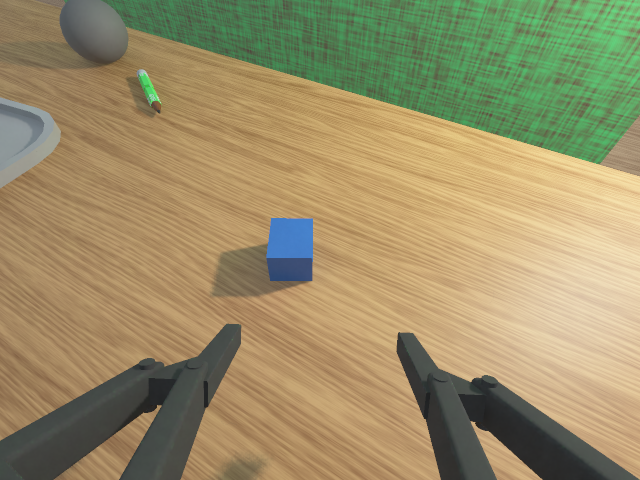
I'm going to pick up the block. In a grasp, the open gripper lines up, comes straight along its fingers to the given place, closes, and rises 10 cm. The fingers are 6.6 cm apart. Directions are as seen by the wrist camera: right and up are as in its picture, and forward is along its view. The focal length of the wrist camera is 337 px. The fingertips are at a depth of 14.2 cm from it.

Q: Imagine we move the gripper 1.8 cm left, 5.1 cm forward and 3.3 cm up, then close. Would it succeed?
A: No

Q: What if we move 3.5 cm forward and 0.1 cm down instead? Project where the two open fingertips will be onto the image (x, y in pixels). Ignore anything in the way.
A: (256, 317) and (381, 323)

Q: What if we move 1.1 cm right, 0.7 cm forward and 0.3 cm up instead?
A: (269, 322) and (418, 329)

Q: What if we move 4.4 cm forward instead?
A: (259, 312) and (378, 318)

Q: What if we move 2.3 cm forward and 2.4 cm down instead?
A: (252, 370) and (386, 377)
